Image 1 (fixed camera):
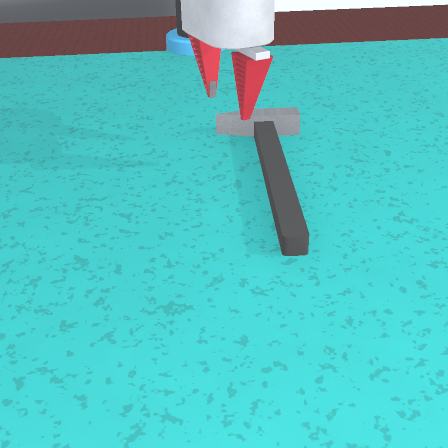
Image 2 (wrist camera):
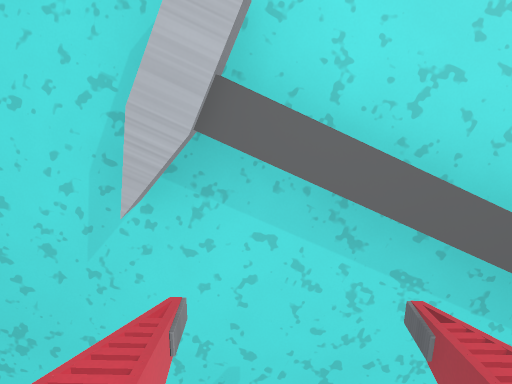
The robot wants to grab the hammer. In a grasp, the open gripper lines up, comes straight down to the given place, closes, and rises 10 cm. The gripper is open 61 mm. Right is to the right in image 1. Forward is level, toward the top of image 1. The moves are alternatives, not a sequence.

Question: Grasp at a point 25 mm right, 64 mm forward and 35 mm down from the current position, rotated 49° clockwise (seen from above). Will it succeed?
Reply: Yes

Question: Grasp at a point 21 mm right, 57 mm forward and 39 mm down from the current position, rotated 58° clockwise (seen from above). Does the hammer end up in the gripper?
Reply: Yes

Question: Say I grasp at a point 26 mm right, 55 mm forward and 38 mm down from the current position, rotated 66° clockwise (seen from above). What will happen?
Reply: It's held firmly, and lifts cleanly.

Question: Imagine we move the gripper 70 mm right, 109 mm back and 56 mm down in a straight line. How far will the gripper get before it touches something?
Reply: About 88 mm

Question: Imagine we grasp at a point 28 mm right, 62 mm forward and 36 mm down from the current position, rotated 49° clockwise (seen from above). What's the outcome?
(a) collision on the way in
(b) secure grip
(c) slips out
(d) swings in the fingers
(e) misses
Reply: b

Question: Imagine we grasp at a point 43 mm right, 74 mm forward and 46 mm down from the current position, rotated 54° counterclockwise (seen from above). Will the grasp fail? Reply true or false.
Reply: true

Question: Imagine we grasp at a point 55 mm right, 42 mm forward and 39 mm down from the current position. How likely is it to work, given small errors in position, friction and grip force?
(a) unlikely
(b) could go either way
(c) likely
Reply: a

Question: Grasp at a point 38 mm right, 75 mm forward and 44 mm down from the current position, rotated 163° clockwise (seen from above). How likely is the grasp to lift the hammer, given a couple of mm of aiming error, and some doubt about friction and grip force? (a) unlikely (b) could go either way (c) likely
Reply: a

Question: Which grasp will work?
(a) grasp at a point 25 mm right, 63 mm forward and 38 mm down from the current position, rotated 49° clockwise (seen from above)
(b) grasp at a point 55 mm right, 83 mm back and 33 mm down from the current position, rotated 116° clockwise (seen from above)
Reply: (a)

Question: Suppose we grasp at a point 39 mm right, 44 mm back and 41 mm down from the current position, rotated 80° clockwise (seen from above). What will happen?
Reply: It swings in the fingers, since they grip too far from its center of mass.

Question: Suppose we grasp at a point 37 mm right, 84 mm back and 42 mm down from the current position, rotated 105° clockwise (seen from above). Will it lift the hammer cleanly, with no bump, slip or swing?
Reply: No.

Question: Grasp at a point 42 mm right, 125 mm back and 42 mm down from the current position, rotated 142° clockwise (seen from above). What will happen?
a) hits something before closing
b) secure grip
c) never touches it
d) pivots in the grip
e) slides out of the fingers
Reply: d

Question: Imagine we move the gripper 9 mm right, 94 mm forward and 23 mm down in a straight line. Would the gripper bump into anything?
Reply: No
